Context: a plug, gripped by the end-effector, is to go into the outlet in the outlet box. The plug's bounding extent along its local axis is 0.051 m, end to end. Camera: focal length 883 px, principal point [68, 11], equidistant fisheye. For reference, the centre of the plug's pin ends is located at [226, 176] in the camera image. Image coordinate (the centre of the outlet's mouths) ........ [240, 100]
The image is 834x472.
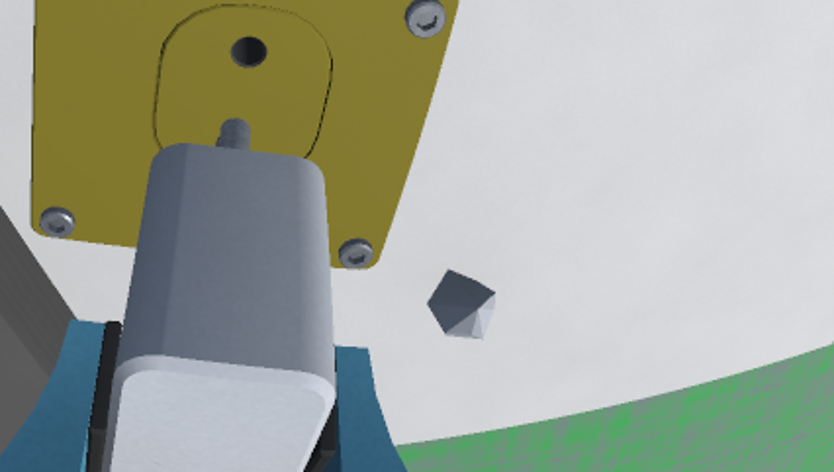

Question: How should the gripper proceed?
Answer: Move the plug 2 mm right and 1 mm towards the camera. Then slide it straight in.

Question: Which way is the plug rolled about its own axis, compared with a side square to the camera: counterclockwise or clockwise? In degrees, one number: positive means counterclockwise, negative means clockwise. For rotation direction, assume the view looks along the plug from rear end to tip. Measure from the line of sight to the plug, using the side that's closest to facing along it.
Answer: -6

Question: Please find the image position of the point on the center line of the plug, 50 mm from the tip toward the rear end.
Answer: [204, 461]

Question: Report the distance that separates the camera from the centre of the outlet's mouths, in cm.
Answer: 15.0 cm

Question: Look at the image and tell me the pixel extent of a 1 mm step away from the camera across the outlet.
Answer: 4.9

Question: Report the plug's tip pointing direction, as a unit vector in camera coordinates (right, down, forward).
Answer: [0.18, -0.50, 0.85]

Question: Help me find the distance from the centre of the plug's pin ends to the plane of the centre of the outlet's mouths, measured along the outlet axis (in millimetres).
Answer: 19 mm

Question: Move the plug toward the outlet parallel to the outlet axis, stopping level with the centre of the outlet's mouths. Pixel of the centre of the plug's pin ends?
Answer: [226, 105]
